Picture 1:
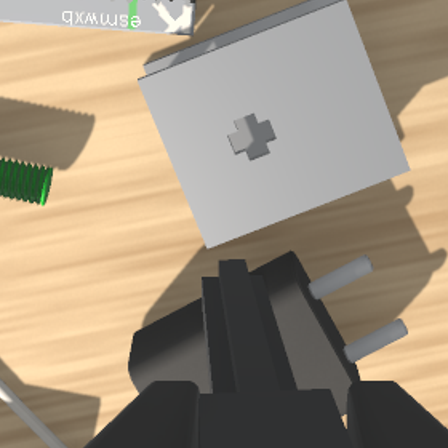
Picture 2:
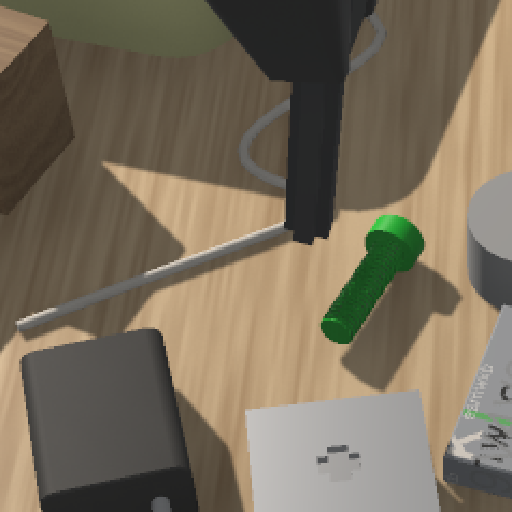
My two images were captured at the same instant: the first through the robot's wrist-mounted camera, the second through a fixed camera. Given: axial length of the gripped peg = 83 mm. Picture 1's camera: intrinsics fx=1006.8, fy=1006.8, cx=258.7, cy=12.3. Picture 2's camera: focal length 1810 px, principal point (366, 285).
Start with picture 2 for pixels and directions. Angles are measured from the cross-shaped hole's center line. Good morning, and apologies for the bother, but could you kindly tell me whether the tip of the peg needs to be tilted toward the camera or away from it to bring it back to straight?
Toward
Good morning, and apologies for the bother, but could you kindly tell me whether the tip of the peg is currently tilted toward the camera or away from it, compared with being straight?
Away
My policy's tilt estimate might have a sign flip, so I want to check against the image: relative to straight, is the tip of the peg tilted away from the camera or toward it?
The tip is tilted away from the camera.
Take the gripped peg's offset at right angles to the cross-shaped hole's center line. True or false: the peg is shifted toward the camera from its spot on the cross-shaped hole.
False
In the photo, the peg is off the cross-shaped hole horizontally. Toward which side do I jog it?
The right side
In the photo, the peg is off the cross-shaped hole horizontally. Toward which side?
The left side
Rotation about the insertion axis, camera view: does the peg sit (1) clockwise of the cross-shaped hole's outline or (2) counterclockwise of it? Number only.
1
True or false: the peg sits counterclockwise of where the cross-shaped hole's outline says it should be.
False.
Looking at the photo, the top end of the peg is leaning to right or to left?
right
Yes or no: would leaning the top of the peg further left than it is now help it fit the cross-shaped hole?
yes
